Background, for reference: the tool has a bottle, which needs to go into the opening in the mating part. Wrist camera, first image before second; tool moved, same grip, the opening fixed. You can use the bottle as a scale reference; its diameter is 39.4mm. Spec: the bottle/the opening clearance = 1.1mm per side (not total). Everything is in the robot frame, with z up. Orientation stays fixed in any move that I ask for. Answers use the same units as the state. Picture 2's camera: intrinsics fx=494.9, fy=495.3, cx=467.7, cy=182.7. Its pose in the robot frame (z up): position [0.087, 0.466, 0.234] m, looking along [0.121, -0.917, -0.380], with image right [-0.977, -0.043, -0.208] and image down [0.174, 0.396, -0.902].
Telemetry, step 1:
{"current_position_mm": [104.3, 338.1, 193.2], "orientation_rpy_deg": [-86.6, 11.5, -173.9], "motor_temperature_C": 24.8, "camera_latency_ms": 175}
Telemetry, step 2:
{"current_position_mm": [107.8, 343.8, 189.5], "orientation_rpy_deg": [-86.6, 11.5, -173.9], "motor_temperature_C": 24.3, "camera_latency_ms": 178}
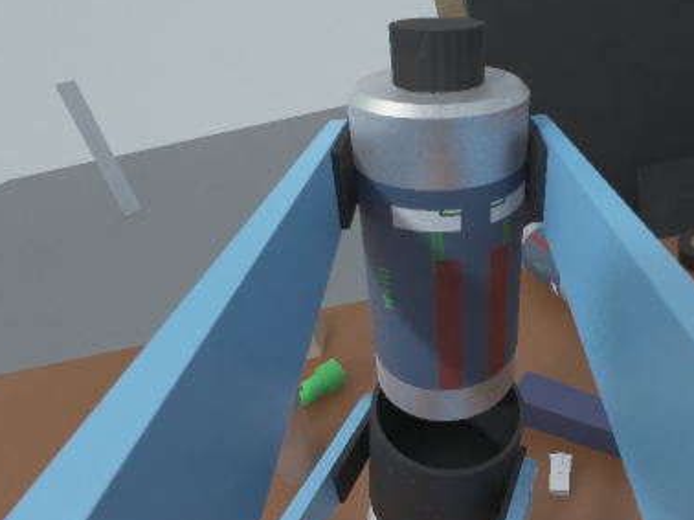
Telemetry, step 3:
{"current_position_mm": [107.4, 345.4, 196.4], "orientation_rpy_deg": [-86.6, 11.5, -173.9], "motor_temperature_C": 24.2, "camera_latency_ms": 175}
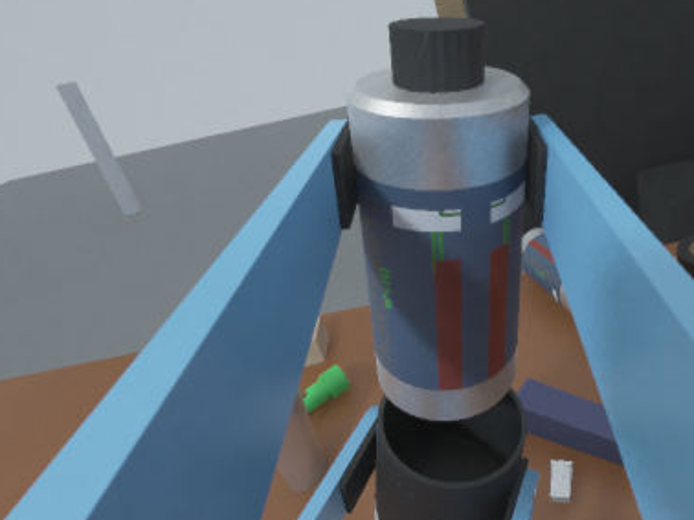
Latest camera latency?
175 ms
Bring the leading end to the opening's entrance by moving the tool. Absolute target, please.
[109.6, 346.9, 179.0]
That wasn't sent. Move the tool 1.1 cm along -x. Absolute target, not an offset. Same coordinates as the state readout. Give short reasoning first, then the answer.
Now at [107.4, 345.4, 196.4]
Move by [-11.0, 0.0, 0.0]
x: 107.4 - 11.0 = 96.4
y: 345.4 + 0.0 = 345.4
z: 196.4 + 0.0 = 196.4
Final answer: [96.4, 345.4, 196.4]
